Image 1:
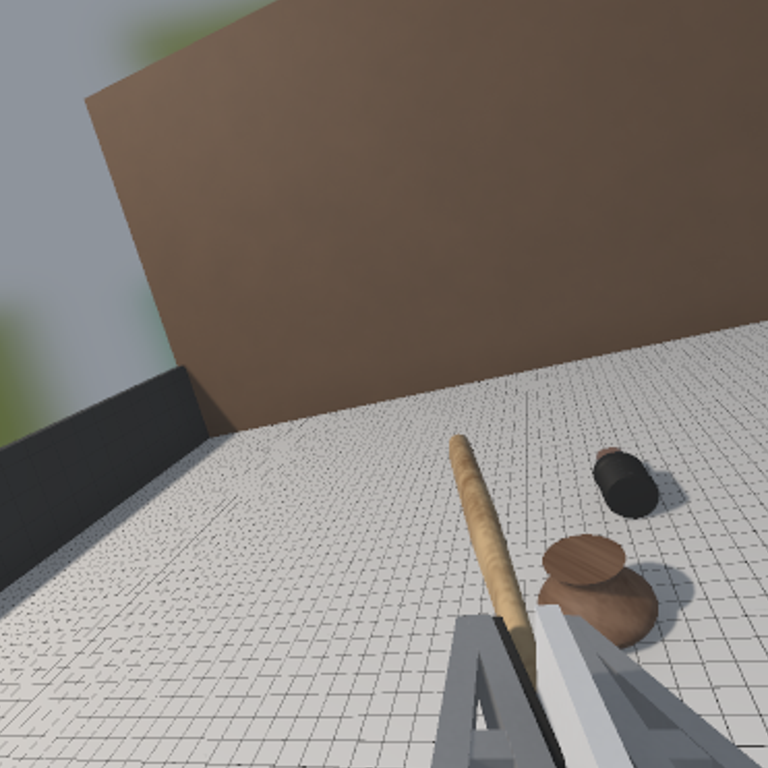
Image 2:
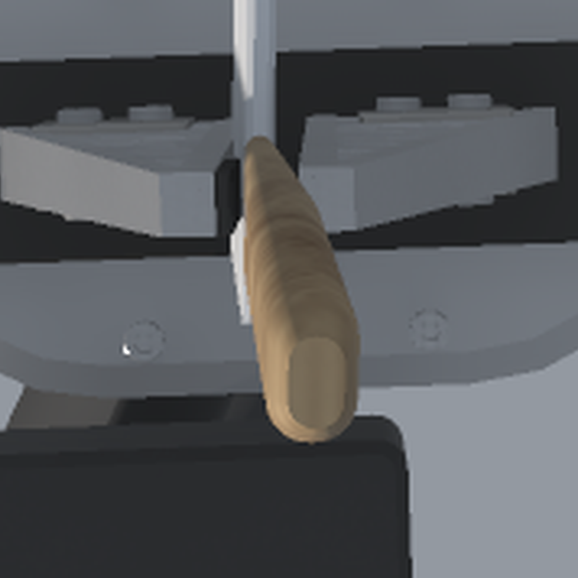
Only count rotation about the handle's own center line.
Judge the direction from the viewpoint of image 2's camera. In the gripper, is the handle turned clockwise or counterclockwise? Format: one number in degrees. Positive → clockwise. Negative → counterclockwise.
4
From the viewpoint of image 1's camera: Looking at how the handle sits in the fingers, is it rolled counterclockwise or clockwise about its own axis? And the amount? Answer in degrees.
4 degrees counterclockwise
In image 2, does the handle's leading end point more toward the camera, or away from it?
toward
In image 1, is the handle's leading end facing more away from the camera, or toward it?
away
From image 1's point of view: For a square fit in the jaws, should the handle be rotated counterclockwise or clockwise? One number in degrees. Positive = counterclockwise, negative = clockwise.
-4
